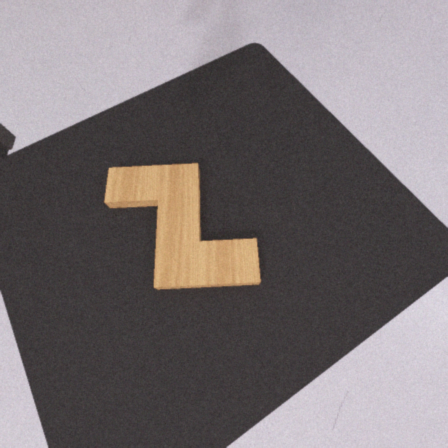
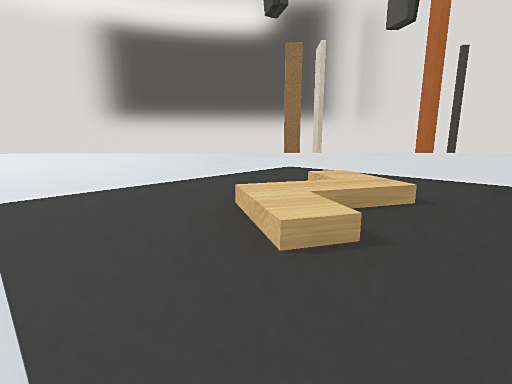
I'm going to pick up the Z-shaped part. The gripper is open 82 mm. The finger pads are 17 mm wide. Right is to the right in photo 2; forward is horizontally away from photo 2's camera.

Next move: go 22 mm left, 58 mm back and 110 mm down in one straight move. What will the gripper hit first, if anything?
The Z-shaped part
